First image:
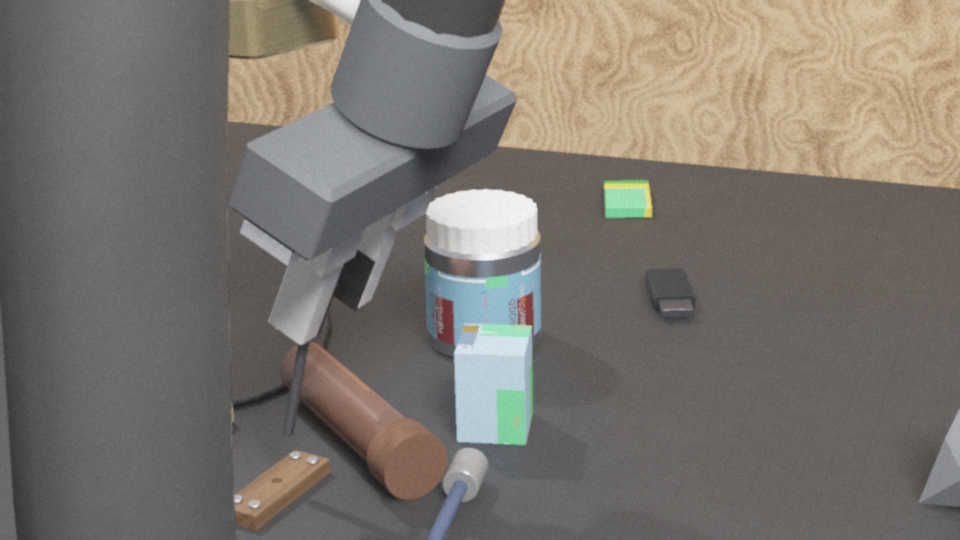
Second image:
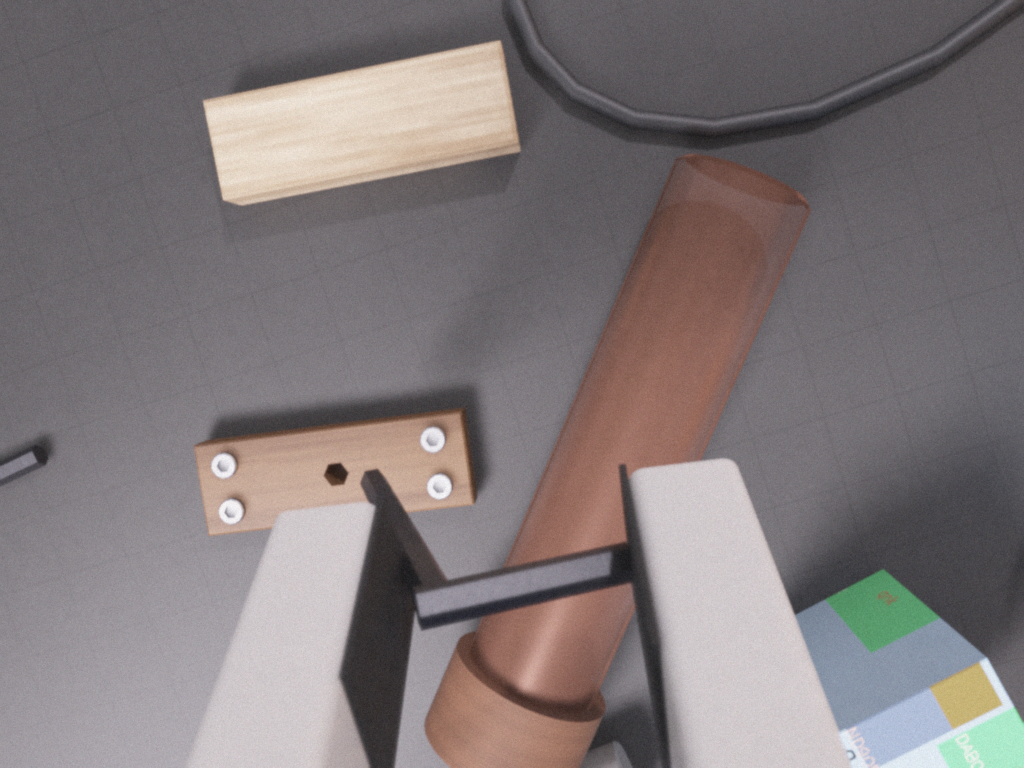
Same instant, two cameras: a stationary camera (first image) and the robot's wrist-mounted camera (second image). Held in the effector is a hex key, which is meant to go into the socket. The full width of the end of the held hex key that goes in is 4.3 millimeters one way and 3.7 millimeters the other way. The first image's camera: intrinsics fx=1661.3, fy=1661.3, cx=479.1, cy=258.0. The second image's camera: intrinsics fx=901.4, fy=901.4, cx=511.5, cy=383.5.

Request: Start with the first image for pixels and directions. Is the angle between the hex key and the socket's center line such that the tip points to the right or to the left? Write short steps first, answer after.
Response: Tip at (287, 434)
30 mm back along its center line: (300, 360)
If it were straight, that would be at (282, 365)
The difference has a component of 18.8 px to the right
At about 2.61 px/mm, that's 18.8 / 2.61 = 7.2 mm
Its tail end leans asin(7.2 / 30) = 14° that way, so its tip points to the left
Final answer: left
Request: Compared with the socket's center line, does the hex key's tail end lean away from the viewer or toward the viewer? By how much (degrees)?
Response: 12 degrees away
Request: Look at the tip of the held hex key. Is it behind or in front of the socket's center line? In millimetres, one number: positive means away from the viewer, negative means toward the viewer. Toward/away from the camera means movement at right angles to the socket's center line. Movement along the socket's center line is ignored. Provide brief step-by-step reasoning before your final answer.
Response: The first image: tip at (287, 434), socket at (276, 480)
The second image: tip at (372, 480), socket at (336, 474)
Let g be the gap along the axis, d the offset away from the first image's camera, and s the offset to the right in the first image
s ≈ 5.7 mm
In the first image it looks 17.3 mm out along the axis: 0.87 g + 0.5 d = 17.3
In the second image it looks -4.0 mm out along the axis: 0.31 g - 0.94 d - 0.15 s = -4.0
Solving: g = 15.1 mm, d = 8.3 mm
Final answer: 8.3
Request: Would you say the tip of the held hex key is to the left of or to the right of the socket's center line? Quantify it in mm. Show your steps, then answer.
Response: Tip at (287, 434), socket at (276, 480)
Gap along the axis ≈ 15.2 mm
Pushed straight in, it lands at (290, 468)
Its miss has a component of 14.7 px to the right
Scale that way ≈ 2.57 px/mm
Offset = 14.7 / 2.57 = 5.7 mm
Final answer: 5.7 mm right
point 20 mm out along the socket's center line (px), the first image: (272, 435)
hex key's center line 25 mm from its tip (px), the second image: (393, 519)
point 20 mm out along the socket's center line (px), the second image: (303, 499)
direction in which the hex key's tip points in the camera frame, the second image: [-0.26, -0.11, 0.96]
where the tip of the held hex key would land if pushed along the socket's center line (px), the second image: (391, 463)
